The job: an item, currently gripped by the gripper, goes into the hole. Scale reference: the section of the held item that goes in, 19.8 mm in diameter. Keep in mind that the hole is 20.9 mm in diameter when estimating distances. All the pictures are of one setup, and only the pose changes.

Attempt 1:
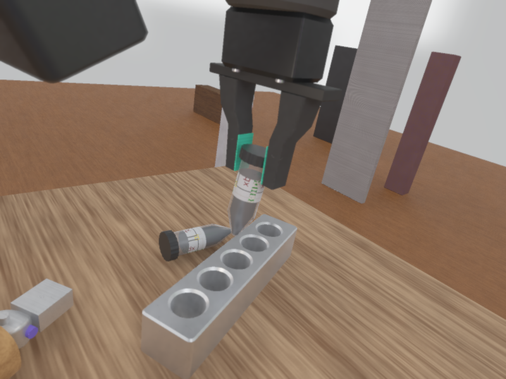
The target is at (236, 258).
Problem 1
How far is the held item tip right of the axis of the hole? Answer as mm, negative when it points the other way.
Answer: -4
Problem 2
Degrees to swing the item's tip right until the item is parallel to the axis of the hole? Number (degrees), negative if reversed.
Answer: 6
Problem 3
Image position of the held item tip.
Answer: (234, 234)

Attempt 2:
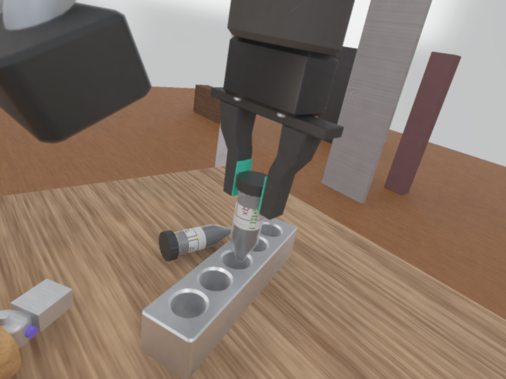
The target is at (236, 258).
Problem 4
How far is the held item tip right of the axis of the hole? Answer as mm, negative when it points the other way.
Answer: 3
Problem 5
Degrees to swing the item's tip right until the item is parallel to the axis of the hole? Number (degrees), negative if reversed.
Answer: 1
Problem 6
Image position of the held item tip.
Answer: (240, 260)

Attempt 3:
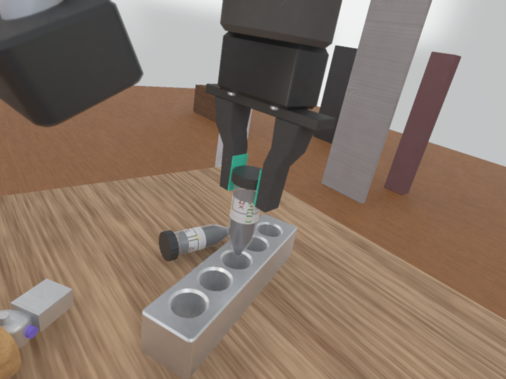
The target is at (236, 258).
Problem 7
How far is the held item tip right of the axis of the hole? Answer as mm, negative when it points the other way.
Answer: 0
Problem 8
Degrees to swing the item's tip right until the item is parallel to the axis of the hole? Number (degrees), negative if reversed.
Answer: 0
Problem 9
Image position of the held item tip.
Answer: (237, 254)

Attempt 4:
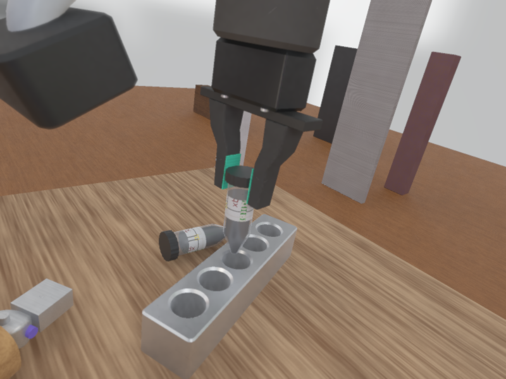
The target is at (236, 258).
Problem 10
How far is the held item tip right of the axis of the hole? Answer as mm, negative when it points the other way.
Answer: -3
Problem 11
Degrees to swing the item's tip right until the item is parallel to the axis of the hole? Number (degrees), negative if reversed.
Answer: -2
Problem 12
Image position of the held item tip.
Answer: (234, 252)

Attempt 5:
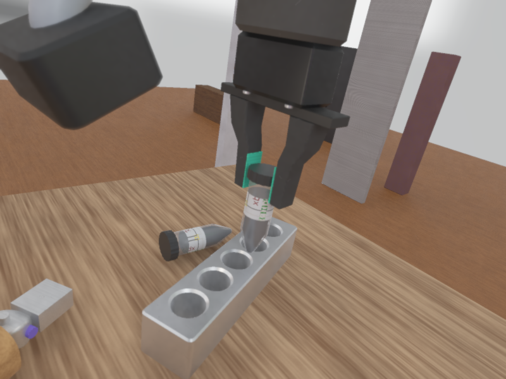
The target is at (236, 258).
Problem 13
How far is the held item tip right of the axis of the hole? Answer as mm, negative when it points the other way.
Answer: 8
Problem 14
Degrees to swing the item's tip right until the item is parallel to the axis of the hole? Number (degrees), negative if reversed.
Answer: 1
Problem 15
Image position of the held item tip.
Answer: (249, 251)

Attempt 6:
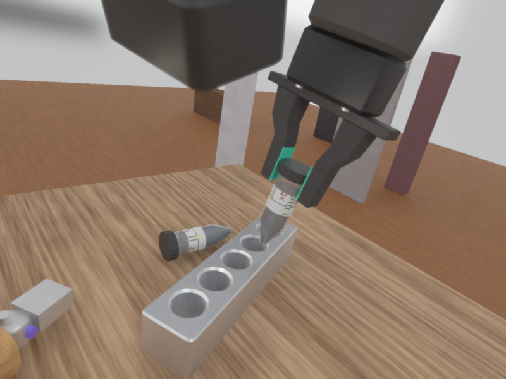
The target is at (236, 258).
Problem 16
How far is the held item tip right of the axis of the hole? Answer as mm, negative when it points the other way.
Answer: 16
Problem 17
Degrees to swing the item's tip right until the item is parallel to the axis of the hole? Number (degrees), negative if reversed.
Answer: 11
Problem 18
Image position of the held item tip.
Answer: (262, 243)

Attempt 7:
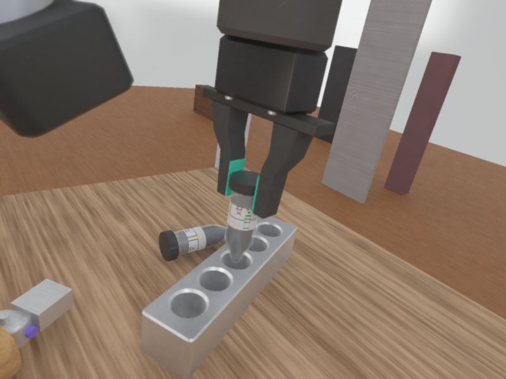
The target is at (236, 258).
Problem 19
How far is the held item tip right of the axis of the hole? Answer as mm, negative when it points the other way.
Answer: -1
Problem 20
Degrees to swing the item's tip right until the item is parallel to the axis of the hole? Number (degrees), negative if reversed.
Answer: 0
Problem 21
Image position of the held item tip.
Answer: (235, 260)
